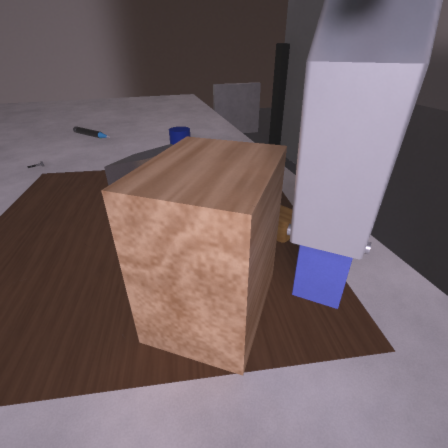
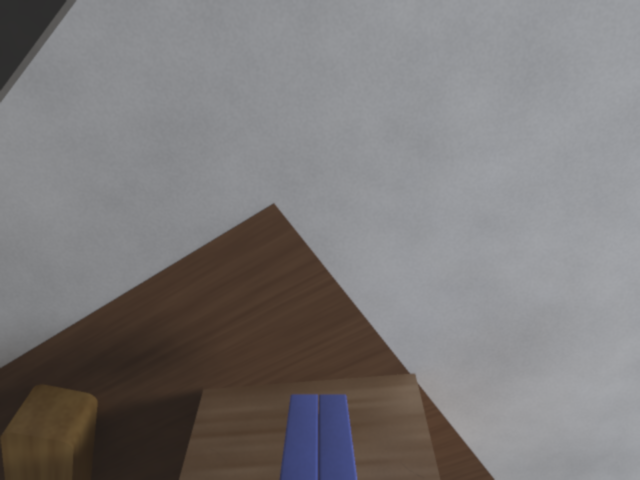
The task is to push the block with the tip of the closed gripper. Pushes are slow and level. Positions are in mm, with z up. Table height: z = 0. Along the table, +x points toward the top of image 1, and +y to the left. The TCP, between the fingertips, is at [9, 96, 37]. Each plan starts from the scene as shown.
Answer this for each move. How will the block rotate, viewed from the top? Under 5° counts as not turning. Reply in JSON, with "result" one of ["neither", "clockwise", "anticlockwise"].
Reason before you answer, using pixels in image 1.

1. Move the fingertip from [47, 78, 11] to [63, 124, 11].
Center of mass: [212, 245]
Path: [323, 278] to [250, 263]
Looking along the push, its line passes 34 mm right of the center of mass.
Pushing on the right turns it counterclockwise.
Answer: {"result": "anticlockwise"}

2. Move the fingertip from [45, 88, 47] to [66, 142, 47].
Center of mass: [212, 245]
Path: [317, 234] to [226, 216]
Looking along the push, its line passes 32 mm right of the center of mass.
Pushing on the right turns it counterclockwise.
Answer: {"result": "anticlockwise"}
